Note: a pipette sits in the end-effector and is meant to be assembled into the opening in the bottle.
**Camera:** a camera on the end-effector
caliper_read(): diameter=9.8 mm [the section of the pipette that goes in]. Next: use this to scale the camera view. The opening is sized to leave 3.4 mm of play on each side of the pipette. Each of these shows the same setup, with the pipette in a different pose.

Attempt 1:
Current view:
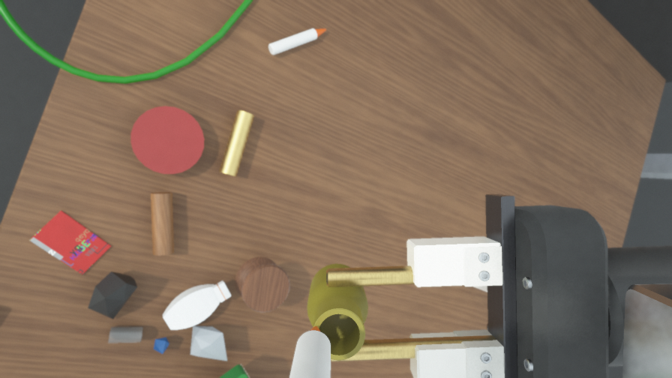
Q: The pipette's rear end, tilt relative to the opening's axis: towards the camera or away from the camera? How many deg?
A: 0°
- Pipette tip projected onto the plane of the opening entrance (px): x=315, y=328

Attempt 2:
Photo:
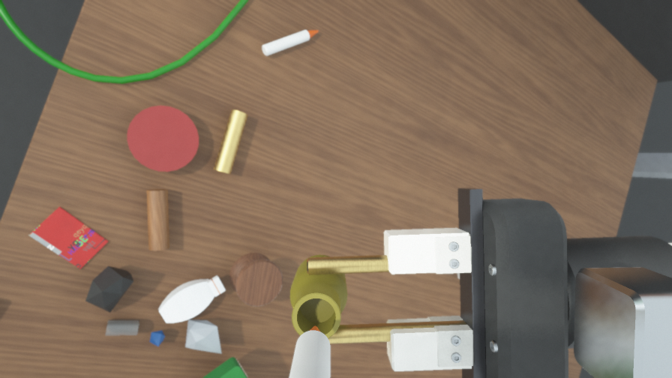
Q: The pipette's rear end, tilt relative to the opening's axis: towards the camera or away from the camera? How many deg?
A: 0°
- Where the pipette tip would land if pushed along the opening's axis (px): x=316, y=317

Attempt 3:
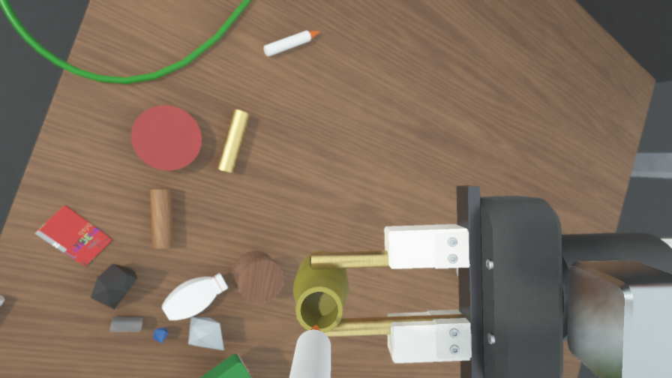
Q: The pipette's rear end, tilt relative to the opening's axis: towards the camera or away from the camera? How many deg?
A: 0°
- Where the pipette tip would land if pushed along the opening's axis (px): x=317, y=312

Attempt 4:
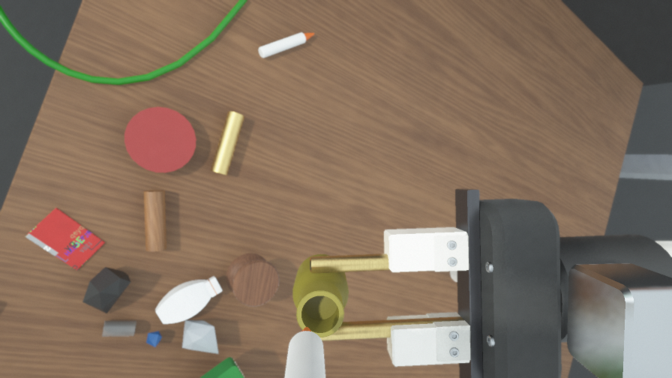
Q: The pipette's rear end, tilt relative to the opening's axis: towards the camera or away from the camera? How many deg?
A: 0°
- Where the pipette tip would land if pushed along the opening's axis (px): x=308, y=314

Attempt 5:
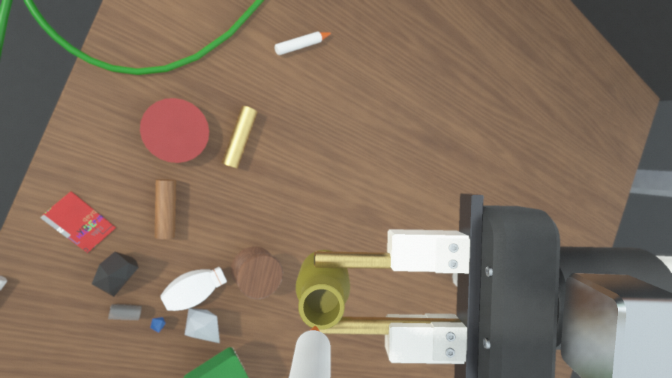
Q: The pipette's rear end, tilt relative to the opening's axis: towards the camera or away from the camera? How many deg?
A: 0°
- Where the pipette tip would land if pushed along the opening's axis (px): x=317, y=309

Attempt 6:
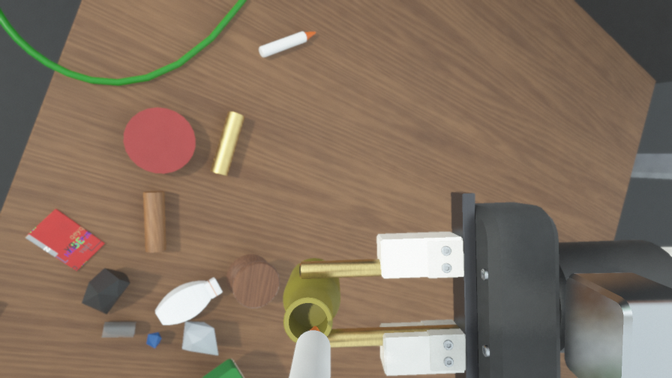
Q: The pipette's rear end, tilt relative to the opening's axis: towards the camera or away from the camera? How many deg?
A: 0°
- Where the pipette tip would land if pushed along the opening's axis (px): x=316, y=317

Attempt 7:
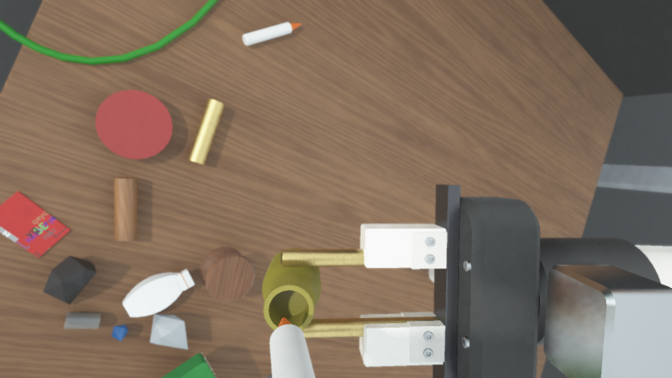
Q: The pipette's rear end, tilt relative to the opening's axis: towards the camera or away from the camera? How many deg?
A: 3° away
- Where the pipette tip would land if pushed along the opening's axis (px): x=285, y=312
